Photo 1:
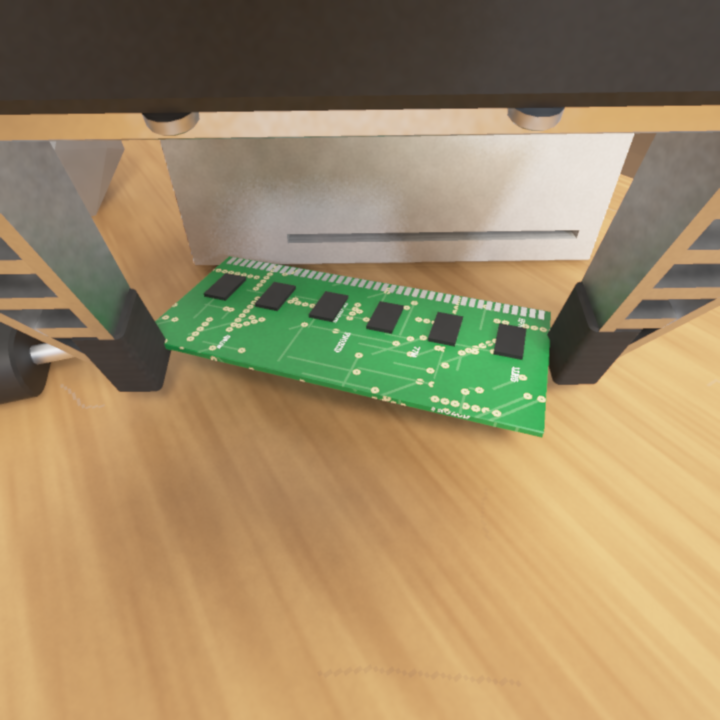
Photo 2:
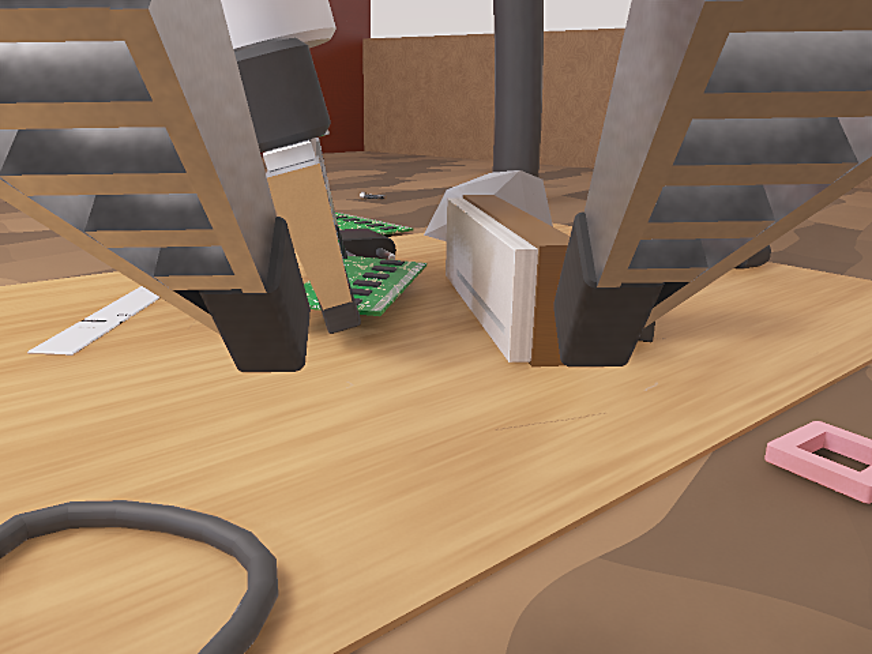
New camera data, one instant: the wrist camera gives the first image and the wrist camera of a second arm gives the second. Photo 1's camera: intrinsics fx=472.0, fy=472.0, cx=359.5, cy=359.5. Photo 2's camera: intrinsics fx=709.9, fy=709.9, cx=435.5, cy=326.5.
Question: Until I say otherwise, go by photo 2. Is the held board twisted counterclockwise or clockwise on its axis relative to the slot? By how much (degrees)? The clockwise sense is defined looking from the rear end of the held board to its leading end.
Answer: 0°
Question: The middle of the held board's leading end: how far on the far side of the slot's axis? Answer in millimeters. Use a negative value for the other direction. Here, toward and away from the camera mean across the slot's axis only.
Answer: 17
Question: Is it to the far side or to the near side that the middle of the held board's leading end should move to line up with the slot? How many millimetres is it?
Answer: Near side, 17 mm
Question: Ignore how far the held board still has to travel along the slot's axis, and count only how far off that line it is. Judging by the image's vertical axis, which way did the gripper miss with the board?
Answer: Up
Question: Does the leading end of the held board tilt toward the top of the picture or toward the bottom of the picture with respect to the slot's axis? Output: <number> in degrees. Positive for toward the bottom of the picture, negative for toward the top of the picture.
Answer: 7
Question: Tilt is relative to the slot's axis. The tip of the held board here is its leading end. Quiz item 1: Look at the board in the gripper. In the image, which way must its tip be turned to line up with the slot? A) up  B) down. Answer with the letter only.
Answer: A
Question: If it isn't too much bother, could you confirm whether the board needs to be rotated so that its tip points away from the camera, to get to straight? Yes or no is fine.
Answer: Yes
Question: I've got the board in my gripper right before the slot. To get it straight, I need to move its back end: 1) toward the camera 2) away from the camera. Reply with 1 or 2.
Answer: 1
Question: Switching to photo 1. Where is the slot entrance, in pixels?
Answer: (433, 236)
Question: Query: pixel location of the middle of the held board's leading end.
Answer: (376, 283)
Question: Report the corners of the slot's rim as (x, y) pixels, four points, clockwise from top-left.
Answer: (289, 234), (577, 229), (574, 239), (290, 243)
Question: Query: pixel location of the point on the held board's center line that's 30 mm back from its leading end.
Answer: (334, 354)
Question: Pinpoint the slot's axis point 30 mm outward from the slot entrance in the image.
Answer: (448, 293)
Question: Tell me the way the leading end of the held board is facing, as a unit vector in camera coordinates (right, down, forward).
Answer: [0.32, -0.62, 0.72]
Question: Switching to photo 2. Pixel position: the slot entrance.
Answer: (477, 297)
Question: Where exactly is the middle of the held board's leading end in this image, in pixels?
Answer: (407, 286)
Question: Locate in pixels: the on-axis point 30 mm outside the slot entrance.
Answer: (402, 299)
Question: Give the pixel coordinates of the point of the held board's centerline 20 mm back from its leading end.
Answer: (360, 281)
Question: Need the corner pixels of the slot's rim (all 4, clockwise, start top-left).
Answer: (457, 269), (504, 326), (504, 334), (457, 275)
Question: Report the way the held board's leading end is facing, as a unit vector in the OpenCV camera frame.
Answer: [0.98, 0.10, -0.16]
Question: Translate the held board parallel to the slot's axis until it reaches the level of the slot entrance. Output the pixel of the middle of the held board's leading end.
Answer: (468, 284)
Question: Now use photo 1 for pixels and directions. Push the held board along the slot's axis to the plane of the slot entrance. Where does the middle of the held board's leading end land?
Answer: (372, 236)
